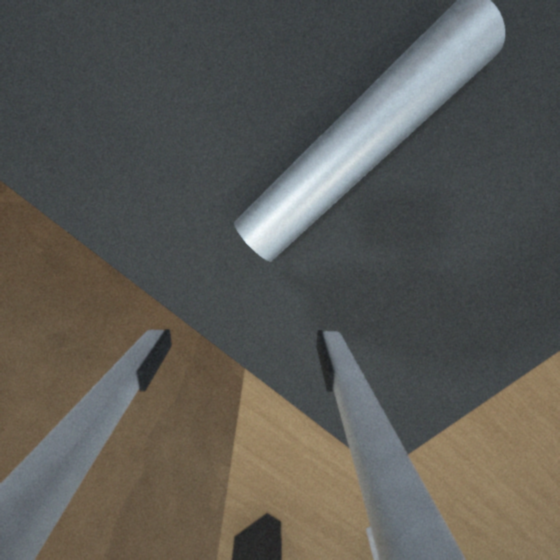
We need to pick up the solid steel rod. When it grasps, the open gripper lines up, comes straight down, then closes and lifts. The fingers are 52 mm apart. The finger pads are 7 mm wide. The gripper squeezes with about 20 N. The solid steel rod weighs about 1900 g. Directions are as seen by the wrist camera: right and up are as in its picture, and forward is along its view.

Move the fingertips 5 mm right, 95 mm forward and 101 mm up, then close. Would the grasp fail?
Yes.

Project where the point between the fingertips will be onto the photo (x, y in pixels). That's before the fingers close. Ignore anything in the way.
(268, 161)

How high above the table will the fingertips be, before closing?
23 mm
